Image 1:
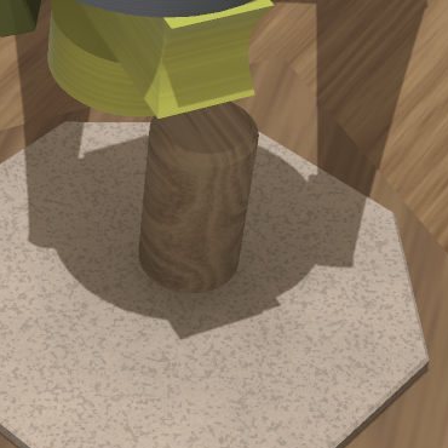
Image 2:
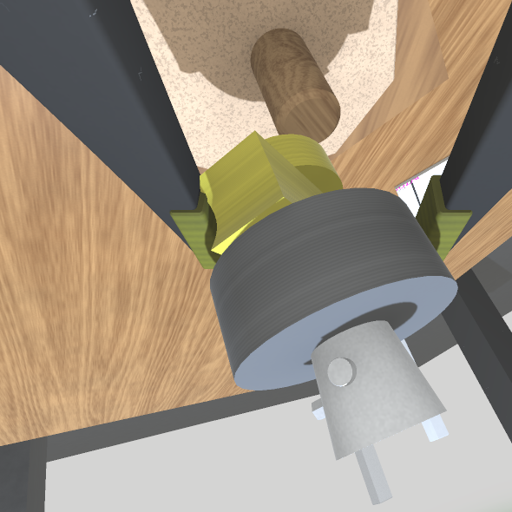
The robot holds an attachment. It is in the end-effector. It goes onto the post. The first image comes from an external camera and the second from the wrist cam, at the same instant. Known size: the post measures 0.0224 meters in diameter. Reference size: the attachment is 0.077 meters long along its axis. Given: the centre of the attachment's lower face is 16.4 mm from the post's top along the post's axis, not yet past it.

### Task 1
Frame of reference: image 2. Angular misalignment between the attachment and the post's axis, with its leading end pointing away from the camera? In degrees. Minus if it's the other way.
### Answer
-1
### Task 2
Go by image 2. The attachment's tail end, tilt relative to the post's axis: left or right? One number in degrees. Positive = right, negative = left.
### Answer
2
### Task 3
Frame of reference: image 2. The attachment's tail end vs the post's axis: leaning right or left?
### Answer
right
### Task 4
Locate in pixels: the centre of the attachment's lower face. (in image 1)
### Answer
(130, 62)
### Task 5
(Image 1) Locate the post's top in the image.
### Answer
(205, 123)
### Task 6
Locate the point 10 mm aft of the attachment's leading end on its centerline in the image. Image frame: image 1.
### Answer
(135, 20)
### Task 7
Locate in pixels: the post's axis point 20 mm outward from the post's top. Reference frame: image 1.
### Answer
(214, 44)
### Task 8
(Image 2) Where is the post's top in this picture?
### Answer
(310, 124)
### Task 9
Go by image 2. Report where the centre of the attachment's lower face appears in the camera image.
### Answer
(278, 177)
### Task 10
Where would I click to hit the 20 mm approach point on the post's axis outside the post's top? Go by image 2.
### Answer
(331, 166)
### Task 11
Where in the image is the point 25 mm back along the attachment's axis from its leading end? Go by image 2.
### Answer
(306, 241)
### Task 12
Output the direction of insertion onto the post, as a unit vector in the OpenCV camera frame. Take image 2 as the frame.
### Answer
[-0.32, -0.81, 0.48]
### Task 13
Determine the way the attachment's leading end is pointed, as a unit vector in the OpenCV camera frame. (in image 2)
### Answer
[-0.36, -0.81, 0.46]
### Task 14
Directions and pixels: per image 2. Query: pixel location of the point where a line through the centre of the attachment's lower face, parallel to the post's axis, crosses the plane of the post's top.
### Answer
(265, 142)
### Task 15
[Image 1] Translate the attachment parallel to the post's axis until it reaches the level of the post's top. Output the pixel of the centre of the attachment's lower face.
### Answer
(126, 126)
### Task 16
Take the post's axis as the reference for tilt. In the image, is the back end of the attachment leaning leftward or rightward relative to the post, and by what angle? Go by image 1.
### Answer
Rightward, 3°
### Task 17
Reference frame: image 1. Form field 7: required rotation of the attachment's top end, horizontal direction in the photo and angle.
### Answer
Left, 3°
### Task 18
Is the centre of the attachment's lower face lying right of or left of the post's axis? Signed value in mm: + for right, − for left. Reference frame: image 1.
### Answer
-15.9
